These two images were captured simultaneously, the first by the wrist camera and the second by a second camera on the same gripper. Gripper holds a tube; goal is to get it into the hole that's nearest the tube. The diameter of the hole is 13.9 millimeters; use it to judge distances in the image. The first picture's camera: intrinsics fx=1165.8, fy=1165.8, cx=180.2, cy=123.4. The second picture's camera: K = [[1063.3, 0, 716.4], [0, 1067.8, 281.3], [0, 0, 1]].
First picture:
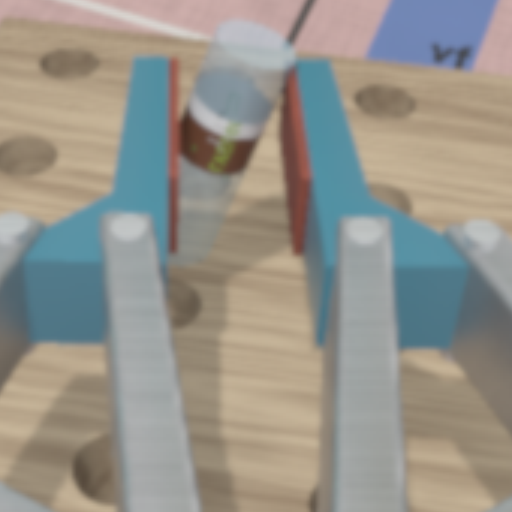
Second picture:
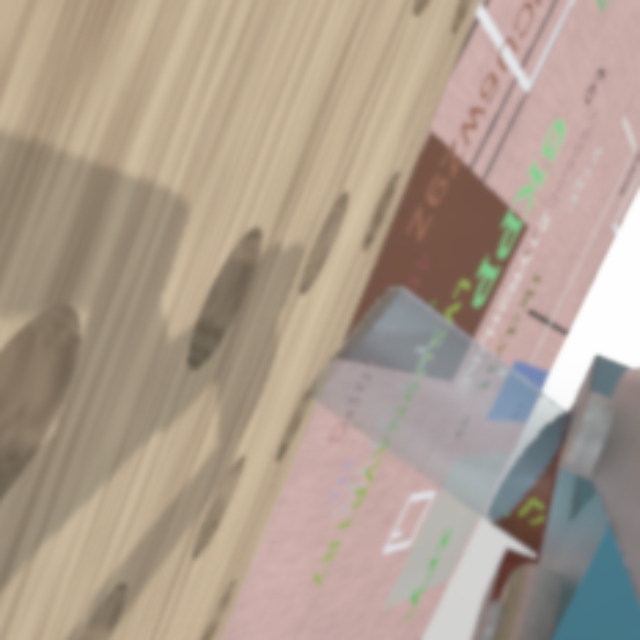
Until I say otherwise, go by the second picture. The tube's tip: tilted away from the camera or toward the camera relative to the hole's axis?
Toward
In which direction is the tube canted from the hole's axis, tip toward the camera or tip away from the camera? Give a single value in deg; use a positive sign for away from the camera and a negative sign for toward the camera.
-7
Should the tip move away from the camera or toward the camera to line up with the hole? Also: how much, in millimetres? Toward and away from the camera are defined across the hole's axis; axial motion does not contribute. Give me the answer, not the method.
Toward, 4.9 mm
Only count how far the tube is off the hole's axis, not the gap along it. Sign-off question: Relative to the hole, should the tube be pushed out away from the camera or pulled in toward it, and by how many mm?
In toward the camera, 4.9 mm
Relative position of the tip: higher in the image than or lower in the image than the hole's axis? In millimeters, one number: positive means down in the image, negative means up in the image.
-0.9
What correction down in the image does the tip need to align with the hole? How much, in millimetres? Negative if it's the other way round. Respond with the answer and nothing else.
+0.9
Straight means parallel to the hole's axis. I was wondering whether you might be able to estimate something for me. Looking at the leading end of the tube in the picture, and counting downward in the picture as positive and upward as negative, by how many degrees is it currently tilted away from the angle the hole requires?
-15°
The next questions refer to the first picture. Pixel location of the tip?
[172, 241]
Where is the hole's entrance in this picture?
[162, 303]
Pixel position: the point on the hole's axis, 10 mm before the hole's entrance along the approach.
[163, 261]
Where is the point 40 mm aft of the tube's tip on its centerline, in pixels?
[249, 60]
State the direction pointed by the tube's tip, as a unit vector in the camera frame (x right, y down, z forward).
[-0.31, 0.77, 0.56]
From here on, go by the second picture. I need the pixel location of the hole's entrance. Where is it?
[226, 298]
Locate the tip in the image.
[350, 336]
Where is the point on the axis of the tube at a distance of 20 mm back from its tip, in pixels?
[516, 456]
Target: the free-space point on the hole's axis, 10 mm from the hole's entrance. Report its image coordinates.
[335, 340]
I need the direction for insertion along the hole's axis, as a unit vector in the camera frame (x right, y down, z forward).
[-0.91, -0.38, -0.18]
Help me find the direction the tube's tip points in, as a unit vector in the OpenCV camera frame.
[-0.75, -0.61, -0.25]
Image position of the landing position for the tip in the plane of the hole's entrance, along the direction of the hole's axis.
[242, 293]
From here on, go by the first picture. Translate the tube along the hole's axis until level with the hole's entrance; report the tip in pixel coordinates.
[171, 284]
